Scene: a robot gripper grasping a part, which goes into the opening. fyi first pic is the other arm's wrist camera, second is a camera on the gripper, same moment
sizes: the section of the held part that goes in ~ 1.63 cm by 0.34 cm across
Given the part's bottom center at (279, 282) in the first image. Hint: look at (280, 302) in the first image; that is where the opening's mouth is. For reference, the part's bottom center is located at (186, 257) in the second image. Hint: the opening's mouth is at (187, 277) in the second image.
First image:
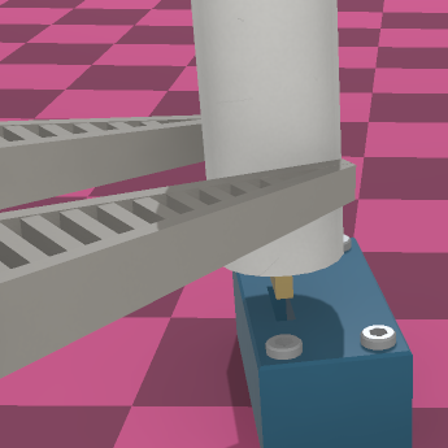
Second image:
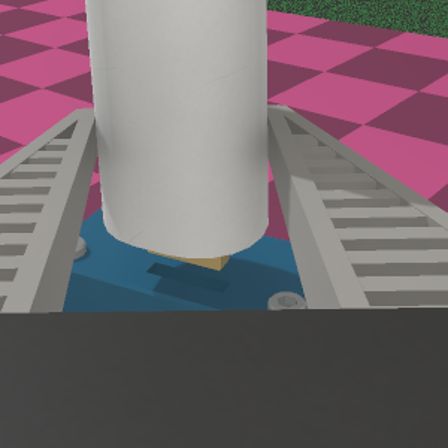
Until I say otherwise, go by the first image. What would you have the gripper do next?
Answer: It's lined up and straight, so slide it straight in.

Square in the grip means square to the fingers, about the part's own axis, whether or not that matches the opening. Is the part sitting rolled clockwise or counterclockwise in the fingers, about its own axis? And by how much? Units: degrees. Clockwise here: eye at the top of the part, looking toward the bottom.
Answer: clockwise, 29°

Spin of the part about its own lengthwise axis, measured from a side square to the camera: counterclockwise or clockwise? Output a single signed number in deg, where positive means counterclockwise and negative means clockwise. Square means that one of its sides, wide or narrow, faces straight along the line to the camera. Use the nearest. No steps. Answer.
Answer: 6
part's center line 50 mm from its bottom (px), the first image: (265, 30)
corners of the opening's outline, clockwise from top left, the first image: (266, 286), (285, 284), (296, 319), (276, 321)
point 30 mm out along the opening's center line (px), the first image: (273, 161)
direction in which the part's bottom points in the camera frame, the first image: [-0.01, 0.88, 0.47]
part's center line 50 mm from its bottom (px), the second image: (175, 3)
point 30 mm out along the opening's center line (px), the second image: (181, 134)
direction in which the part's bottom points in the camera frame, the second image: [0.05, 0.94, 0.32]
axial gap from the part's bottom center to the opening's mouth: 4 mm
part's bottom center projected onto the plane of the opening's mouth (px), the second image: (187, 277)
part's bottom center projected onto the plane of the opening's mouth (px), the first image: (280, 302)
